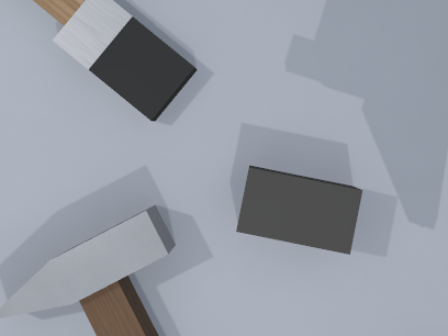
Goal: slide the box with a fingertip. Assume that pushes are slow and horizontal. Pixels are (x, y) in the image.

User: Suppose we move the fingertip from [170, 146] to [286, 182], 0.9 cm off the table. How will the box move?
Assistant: It slides, and turns clockwise by about 15° (seen from above).
